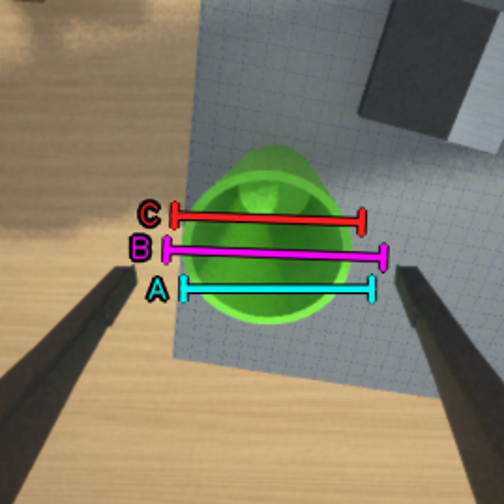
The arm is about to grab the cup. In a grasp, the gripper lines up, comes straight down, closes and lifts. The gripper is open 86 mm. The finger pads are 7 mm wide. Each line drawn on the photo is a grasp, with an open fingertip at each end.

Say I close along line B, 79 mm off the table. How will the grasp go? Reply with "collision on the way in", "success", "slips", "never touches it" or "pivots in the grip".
success
